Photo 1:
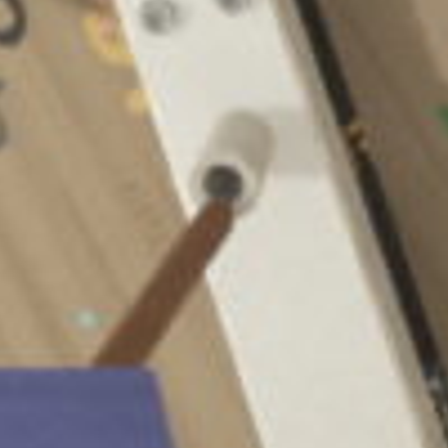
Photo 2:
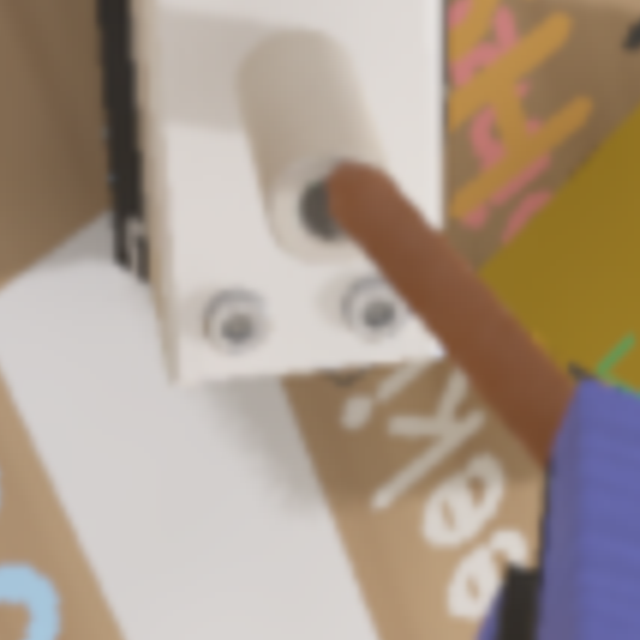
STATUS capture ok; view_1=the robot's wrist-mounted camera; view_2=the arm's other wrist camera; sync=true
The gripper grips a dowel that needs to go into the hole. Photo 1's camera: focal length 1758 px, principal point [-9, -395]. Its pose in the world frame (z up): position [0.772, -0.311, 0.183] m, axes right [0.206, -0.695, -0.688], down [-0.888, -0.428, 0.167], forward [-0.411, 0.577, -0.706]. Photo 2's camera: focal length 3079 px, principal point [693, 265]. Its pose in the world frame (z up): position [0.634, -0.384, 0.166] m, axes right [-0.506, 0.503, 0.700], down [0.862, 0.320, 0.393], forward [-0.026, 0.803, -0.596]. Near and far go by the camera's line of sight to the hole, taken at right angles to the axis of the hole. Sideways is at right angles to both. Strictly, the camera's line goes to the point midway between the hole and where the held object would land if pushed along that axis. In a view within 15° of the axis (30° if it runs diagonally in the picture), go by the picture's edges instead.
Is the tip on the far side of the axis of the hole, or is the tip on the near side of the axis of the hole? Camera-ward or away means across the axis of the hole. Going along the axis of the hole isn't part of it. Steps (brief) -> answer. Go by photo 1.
Photo 1: tip at [222, 209], hole at [223, 185]
Photo 2: tip at [347, 179], hole at [333, 211]
Let g be the gap along the axis, d the offset away from photo 1's camera, and s the offset to the right in photo 1
s ≈ 0.9 mm
In photo 1 it looks 2.3 mm out along the axis: 0.34 g + 0.94 d - 0.01 s = 2.3
In photo 2 it looks -1.6 mm out along the axis: 0.52 g - 0.51 d - 0.68 s = -1.6
Solving: g = 0.4 mm, d = 2.3 mm
Answer: Far side
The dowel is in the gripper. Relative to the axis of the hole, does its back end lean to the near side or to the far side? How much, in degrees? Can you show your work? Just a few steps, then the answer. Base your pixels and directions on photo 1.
Tip at [222, 209]
30 mm back along its center line: [130, 345]
If it were straight, that would be at [181, 312]
The difference has a component of 55.1 px to the far side
At about 9.93 px/mm, that's 55.1 / 9.93 = 5.5 mm
Its back end leans asin(5.5 / 30) = 11° that way, so its tip points to the near side
Answer: 11 degrees to the far side
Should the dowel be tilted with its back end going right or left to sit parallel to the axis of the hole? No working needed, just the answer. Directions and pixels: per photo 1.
Right
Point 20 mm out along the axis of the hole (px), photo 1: [197, 248]
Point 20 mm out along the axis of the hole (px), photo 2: [384, 389]
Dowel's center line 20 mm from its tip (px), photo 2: [470, 324]
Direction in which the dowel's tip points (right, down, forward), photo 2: [-0.43, -0.42, 0.80]
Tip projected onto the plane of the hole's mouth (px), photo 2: [346, 176]
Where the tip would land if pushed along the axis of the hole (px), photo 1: [223, 208]
